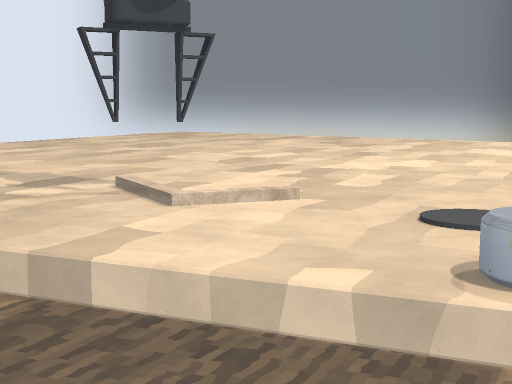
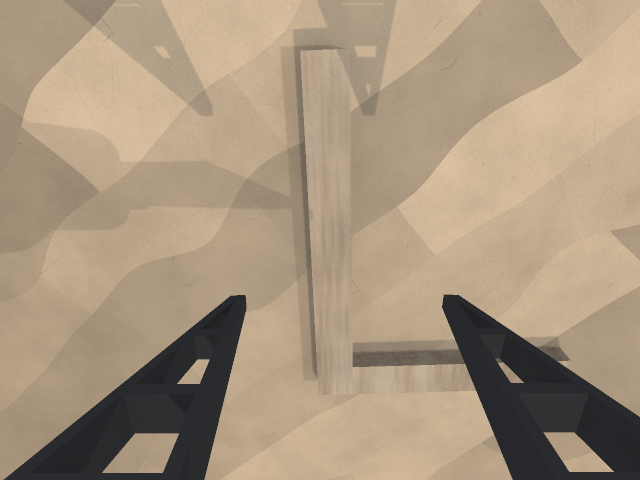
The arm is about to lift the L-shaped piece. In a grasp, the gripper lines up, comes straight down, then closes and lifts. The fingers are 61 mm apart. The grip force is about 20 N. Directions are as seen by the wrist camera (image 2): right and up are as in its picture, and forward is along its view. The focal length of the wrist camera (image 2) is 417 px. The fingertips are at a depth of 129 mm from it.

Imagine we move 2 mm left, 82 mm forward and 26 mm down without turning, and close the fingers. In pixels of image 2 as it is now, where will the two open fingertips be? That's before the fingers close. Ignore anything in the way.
(271, 328) and (391, 328)

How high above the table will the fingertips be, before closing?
6 mm

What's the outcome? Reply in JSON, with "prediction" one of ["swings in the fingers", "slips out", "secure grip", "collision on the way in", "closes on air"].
{"prediction": "secure grip"}

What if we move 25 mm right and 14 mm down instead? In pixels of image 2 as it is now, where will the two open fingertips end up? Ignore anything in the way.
(325, 347) and (522, 346)

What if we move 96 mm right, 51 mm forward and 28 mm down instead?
(488, 349) and (629, 348)
